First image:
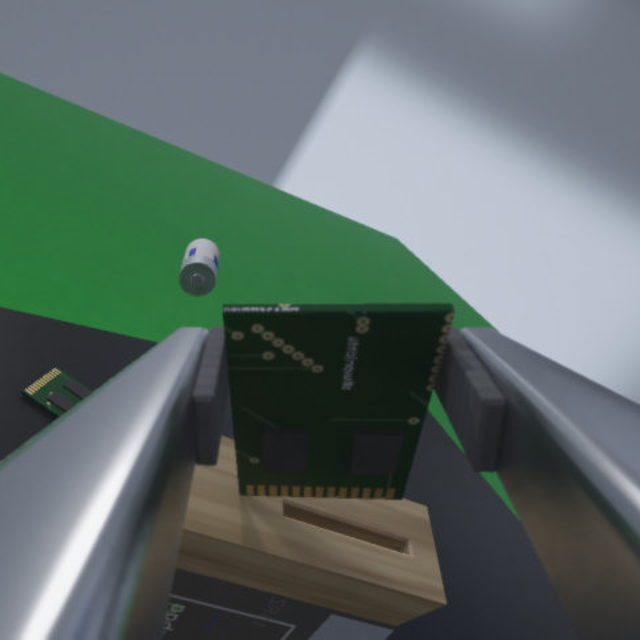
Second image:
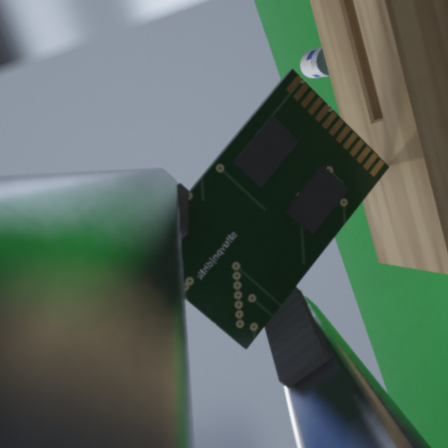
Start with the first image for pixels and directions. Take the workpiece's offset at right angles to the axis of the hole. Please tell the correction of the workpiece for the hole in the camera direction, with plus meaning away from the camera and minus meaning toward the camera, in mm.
+9.6 mm
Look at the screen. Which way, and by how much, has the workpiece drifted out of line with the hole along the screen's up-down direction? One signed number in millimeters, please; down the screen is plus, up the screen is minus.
-7.9 mm
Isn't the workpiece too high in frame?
Yes
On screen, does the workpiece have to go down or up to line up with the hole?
Down
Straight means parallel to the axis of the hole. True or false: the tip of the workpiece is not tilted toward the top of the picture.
True
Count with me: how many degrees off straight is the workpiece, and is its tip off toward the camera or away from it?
26 degrees, away from the camera.
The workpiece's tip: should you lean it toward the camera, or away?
toward
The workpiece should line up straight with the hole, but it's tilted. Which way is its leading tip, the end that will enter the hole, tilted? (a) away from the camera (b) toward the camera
a
